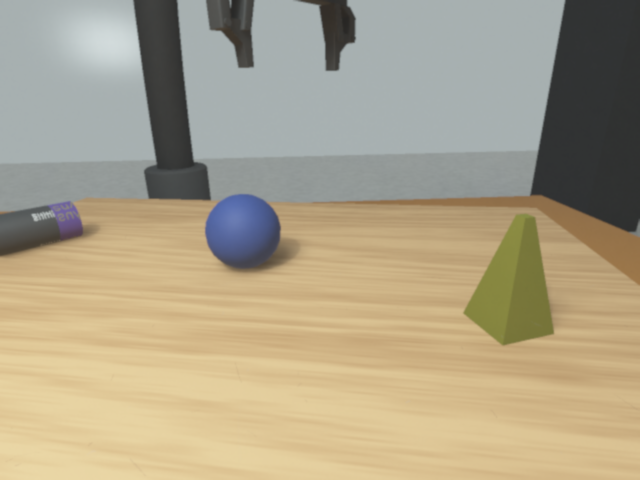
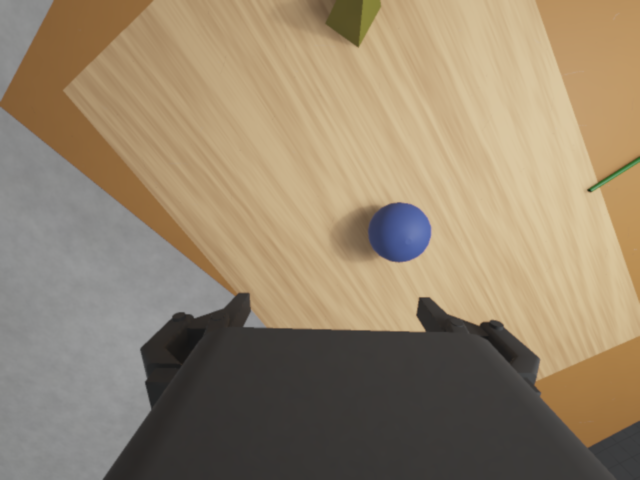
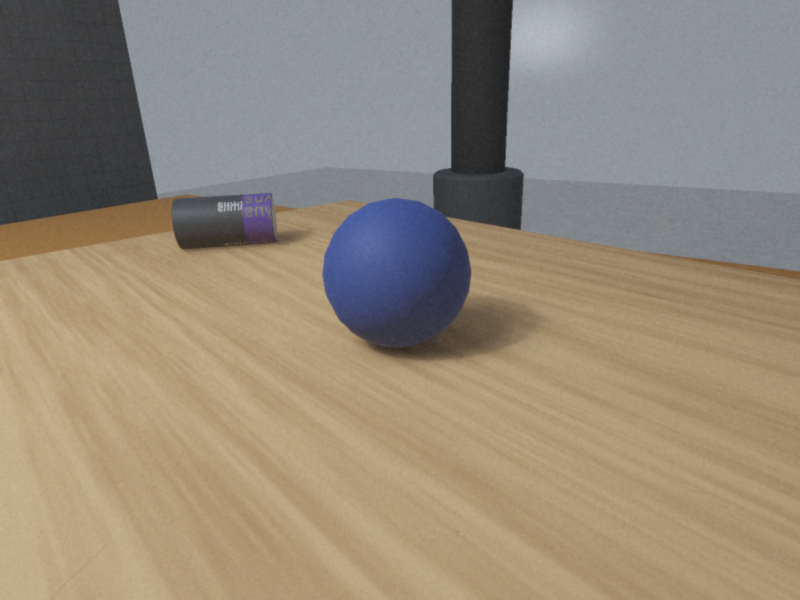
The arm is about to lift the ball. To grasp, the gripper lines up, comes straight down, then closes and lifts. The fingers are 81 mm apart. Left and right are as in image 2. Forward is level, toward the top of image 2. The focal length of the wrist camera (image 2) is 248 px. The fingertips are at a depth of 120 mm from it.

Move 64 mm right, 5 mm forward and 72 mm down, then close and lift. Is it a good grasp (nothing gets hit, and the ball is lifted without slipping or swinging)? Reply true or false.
false

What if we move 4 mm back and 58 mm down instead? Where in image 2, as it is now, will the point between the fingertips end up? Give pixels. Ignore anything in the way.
(330, 265)

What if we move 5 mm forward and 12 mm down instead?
(332, 284)
